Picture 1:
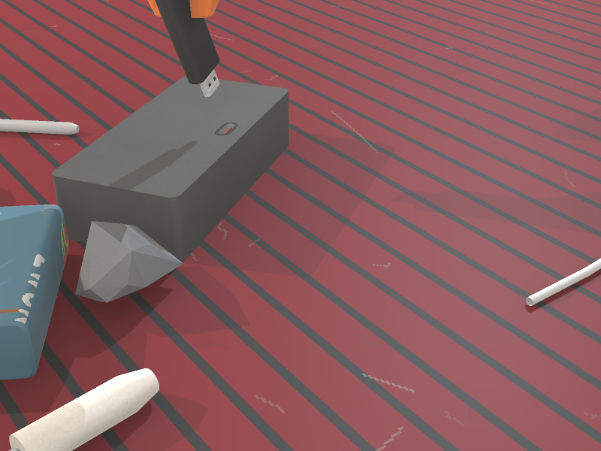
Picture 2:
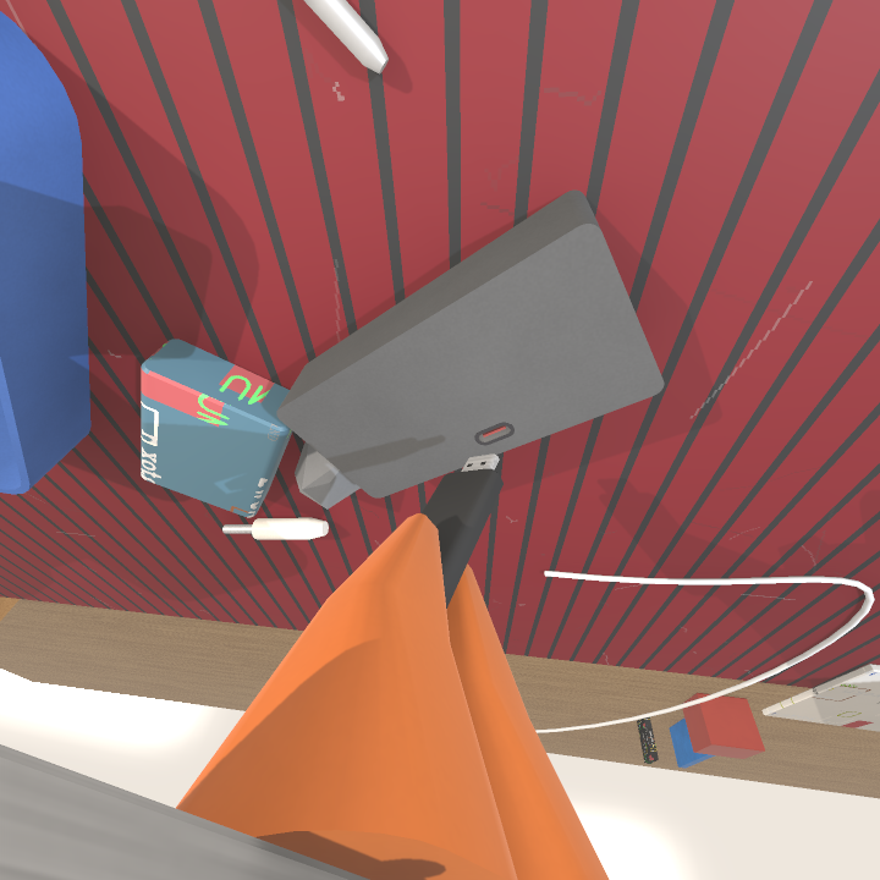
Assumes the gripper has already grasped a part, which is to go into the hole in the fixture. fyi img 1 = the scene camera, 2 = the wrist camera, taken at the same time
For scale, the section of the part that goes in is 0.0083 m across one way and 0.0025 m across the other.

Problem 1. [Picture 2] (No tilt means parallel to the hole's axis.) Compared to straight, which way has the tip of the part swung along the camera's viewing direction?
Away from the camera

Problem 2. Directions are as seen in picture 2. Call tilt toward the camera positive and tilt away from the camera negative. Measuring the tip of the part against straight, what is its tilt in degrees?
-2.7°

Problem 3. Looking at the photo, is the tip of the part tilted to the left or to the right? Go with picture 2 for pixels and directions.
To the right.

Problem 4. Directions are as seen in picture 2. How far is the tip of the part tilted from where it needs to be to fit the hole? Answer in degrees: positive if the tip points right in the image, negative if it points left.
+17.6°

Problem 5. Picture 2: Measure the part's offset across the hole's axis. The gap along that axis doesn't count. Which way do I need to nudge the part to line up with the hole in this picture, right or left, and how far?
Right, 2.3 mm

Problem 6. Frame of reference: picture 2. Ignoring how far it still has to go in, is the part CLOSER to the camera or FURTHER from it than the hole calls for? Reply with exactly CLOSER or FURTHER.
CLOSER

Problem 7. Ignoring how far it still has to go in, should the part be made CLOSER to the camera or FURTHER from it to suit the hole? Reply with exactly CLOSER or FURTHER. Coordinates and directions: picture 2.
FURTHER

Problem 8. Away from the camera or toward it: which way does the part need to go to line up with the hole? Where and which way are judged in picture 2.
away
